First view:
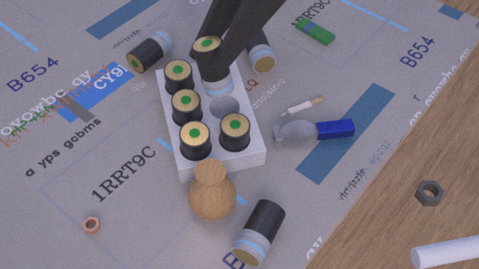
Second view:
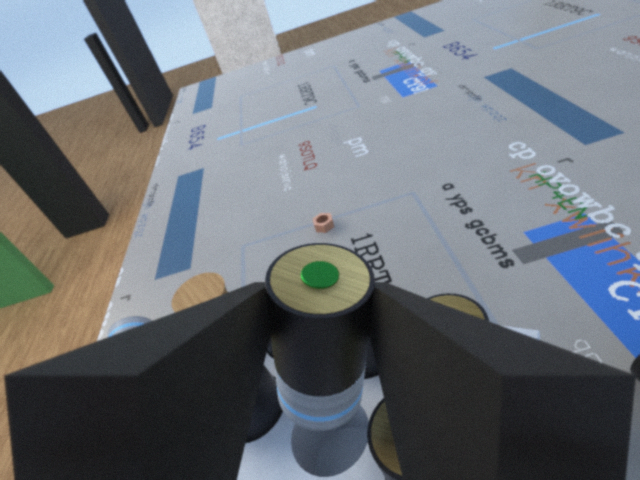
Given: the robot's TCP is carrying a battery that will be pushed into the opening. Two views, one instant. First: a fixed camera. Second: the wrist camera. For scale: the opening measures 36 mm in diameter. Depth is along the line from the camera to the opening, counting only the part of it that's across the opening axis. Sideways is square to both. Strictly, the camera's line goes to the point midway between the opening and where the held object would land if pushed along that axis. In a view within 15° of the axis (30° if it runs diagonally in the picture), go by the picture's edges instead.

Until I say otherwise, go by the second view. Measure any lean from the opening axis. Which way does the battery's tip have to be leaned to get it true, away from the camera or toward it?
Toward
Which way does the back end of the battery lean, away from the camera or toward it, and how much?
Toward the camera, 11 degrees.
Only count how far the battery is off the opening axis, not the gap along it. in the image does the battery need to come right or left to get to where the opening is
left
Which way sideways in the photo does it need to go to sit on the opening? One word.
left
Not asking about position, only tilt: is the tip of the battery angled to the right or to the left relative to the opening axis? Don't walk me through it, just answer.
left
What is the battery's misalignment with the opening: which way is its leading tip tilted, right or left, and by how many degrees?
Left, 17 degrees
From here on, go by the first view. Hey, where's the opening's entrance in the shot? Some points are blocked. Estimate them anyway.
(224, 107)
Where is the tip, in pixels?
(219, 89)
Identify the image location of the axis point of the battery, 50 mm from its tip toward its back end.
(209, 52)
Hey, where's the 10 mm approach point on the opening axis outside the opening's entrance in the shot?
(224, 102)
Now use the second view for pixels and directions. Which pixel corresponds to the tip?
(319, 389)
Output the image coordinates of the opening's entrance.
(329, 432)
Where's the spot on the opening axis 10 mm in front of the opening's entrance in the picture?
(321, 421)
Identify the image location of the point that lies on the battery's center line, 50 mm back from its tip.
(319, 301)
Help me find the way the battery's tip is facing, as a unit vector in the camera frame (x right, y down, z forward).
[0.00, 0.79, 0.62]
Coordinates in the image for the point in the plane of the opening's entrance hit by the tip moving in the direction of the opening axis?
(343, 426)
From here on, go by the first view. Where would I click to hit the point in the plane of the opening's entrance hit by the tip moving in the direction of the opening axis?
(219, 104)
